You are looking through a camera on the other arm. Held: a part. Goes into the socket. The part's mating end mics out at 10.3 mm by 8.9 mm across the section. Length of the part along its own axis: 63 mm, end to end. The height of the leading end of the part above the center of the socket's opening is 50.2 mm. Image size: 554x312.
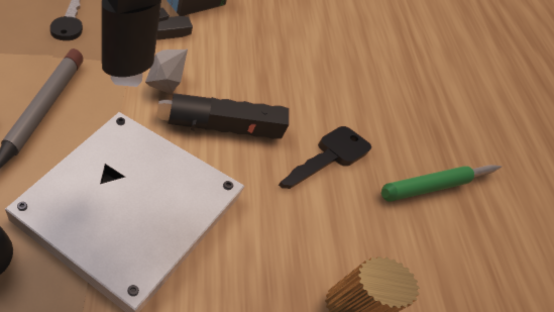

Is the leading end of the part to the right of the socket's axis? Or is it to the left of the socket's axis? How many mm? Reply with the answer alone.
right, 4.6 mm
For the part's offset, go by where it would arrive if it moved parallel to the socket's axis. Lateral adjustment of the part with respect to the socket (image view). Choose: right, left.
Left
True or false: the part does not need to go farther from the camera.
False
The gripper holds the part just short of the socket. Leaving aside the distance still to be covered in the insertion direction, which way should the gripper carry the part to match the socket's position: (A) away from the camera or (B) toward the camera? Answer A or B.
A
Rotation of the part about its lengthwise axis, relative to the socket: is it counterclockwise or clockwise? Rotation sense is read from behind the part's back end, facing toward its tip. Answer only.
clockwise
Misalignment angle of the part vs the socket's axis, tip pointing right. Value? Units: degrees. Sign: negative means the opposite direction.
0
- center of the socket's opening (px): (110,174)
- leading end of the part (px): (126,81)
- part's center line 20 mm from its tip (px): (130,19)
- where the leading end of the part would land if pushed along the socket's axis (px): (120,181)
